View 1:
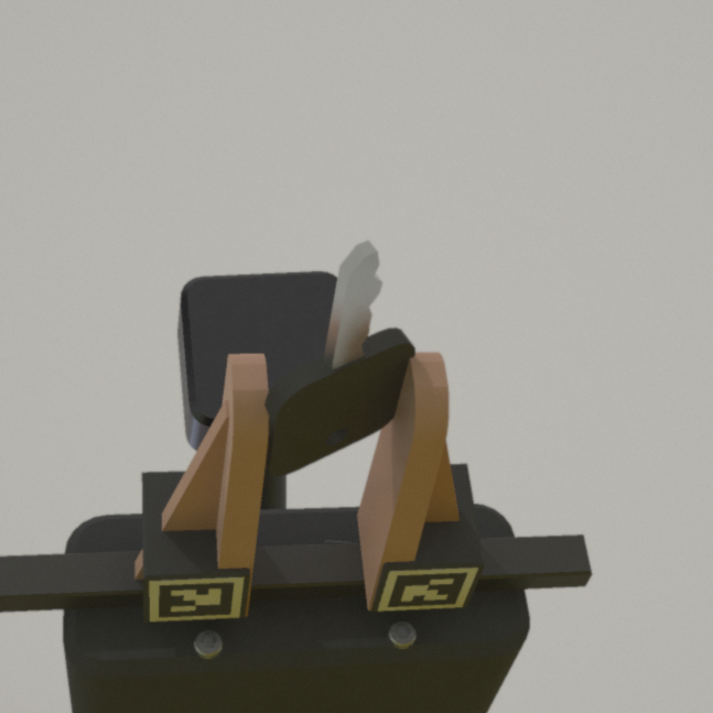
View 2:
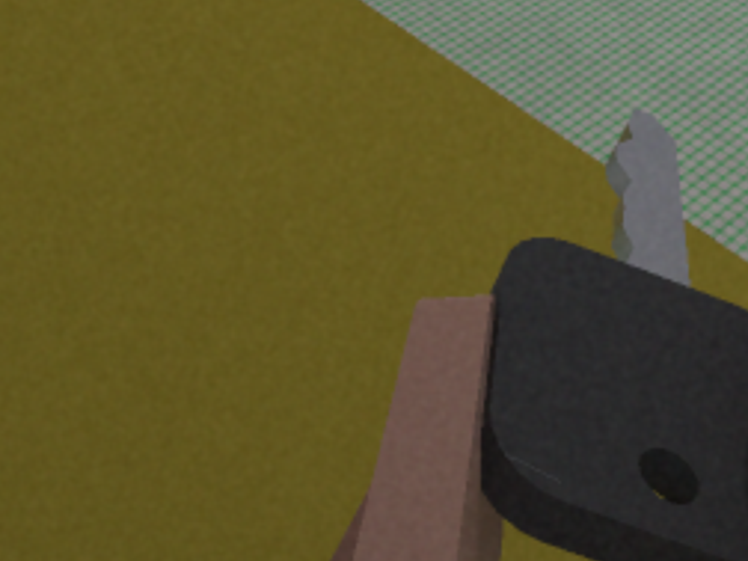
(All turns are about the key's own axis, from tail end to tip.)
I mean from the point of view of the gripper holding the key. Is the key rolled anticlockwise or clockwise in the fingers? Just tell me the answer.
Clockwise
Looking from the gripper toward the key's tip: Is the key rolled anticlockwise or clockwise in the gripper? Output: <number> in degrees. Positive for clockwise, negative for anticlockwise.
27
